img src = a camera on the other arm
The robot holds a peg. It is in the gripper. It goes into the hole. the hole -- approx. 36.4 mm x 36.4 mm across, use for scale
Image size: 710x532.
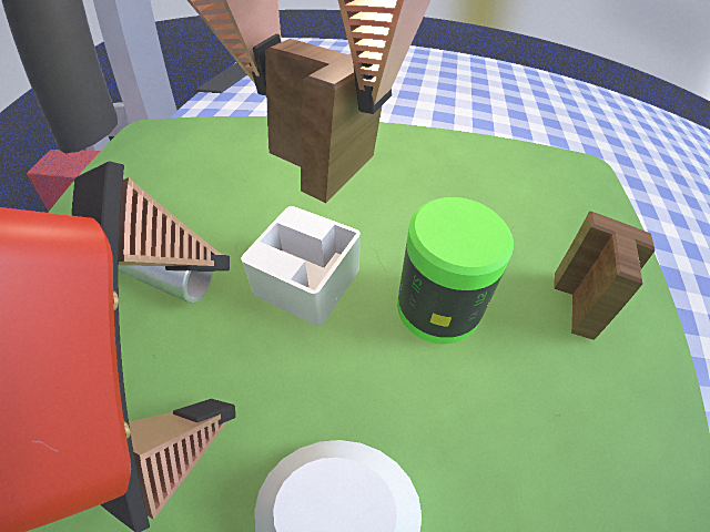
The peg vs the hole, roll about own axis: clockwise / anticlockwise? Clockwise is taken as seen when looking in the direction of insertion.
clockwise

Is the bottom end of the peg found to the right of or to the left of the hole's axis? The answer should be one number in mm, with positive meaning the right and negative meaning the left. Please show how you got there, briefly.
Leading end at (313, 162), hole at (301, 245)
Gap along the axis ≈ 33.5 mm
Pushed straight in, it lands at (318, 221)
Its miss has a component of 19.9 px to the right
Scale that way ≈ 2.2 px/mm
Offset = 19.9 / 2.2 = 9.0 mm
So: 9.0

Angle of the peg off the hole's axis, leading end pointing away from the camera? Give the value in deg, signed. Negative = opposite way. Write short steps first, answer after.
Leading end at (313, 162)
30 mm back along its center line: (316, 99)
If it were straight, that would be at (308, 96)
The difference has a component of 2.5 px nearer to the camera
At about 1.15 px/mm, that's 2.5 / 1.15 = 2.2 mm
Its top leans asin(2.2 / 30) = 4° that way, so its leading end points further from the camera
So: 4

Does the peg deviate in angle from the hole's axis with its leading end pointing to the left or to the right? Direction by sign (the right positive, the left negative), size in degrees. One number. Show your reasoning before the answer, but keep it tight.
Leading end at (313, 162)
30 mm back along its center line: (316, 99)
If it were straight, that would be at (308, 96)
The difference has a component of 7.7 px to the right
At about 2.78 px/mm, that's 7.7 / 2.78 = 2.8 mm
Its top leans asin(2.8 / 30) = 5° that way, so its leading end points to the left
So: -5

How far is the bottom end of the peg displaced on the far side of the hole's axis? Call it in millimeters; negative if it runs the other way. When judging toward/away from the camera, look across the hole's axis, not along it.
13.8

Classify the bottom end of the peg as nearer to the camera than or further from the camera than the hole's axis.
further

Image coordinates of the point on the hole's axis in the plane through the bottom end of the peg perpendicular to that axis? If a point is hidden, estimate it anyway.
(292, 185)
